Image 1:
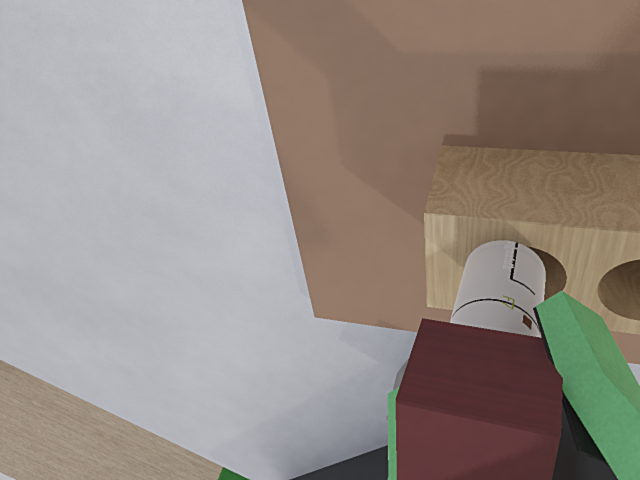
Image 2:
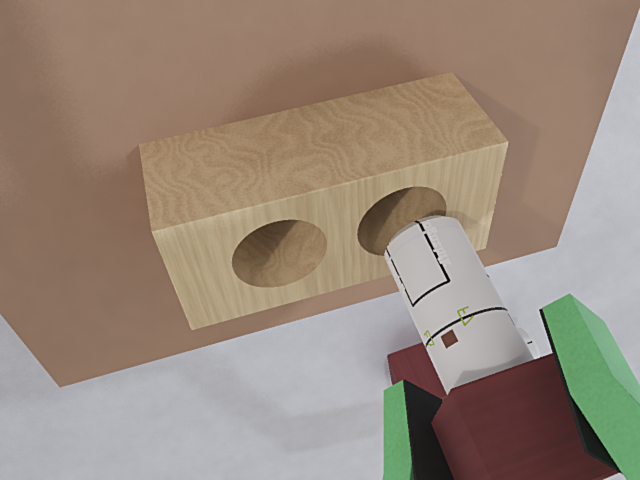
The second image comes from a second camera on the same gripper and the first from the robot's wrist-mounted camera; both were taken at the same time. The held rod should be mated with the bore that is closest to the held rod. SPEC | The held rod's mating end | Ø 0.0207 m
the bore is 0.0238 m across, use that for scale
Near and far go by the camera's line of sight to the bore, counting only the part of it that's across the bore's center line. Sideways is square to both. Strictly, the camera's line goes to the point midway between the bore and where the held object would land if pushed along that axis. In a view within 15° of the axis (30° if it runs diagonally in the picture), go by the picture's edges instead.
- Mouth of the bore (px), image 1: (520, 277)
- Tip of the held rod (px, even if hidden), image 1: (505, 269)
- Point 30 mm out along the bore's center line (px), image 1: (512, 367)
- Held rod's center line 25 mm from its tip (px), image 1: (494, 328)
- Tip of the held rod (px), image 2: (419, 235)
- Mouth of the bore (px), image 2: (402, 222)
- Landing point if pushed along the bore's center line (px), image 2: (416, 230)
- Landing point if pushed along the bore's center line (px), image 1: (505, 264)

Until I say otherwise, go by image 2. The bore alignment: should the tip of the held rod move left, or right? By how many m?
0.0022 m left

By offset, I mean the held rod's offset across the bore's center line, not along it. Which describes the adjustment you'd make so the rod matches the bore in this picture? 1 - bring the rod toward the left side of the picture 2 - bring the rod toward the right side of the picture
1

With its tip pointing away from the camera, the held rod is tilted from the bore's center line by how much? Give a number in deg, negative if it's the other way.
-11.3

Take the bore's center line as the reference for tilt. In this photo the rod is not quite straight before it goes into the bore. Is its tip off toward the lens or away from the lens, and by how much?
Toward the lens, 11.3°

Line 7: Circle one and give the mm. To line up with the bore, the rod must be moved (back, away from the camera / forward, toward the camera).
Forward, toward the camera, 5.6 mm

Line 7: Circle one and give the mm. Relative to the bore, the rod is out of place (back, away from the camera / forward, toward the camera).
Back, away from the camera, 5.6 mm

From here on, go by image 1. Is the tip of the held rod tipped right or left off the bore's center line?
Right
